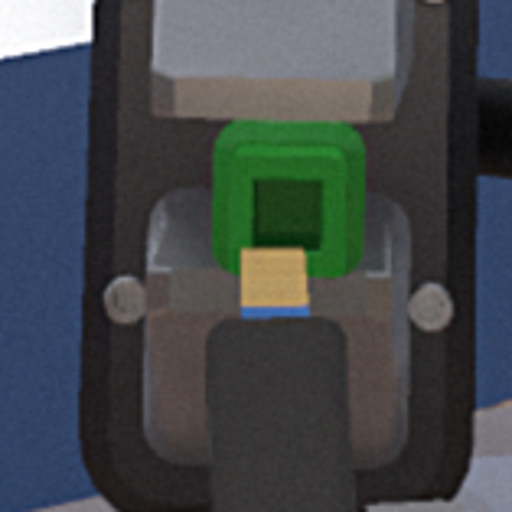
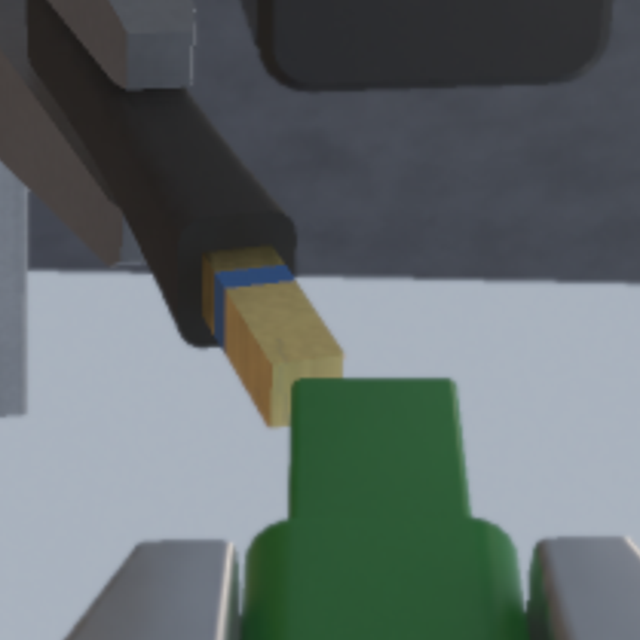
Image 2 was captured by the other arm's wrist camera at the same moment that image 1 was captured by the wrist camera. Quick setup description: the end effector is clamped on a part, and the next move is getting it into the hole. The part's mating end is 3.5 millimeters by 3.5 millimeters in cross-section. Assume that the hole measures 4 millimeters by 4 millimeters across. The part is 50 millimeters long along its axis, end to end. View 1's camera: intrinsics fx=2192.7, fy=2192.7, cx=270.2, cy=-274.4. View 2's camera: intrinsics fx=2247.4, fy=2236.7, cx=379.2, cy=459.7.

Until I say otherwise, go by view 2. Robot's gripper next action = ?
Swing the part's tail end 17° right and 2° away from the camera, pivoting on its tip. Shift the part 2.9 mm right and 0.7 mm towards the camera. Then guide it straight in.
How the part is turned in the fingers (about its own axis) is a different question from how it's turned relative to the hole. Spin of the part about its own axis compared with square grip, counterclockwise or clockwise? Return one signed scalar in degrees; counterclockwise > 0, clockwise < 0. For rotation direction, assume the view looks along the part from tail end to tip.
-3
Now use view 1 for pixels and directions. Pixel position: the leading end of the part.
(272, 278)
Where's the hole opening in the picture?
(287, 216)
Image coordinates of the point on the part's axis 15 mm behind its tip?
(278, 403)
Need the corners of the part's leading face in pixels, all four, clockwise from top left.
(240, 248), (303, 248), (303, 307), (241, 308)
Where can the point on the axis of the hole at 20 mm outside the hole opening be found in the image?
(284, 247)
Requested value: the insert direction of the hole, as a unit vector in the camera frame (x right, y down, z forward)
[0.01, 0.14, 0.99]
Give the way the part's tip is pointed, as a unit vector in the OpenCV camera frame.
[-0.02, -0.16, 0.99]
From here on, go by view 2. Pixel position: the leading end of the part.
(307, 392)
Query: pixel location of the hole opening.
(374, 450)
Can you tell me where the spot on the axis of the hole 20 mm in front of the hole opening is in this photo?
(366, 258)
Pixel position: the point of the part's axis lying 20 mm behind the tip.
(194, 212)
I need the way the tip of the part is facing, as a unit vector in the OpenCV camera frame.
[0.32, 0.50, -0.81]
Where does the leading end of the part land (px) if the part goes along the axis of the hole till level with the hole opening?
(305, 465)
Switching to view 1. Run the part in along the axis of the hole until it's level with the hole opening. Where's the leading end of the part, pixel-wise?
(274, 265)
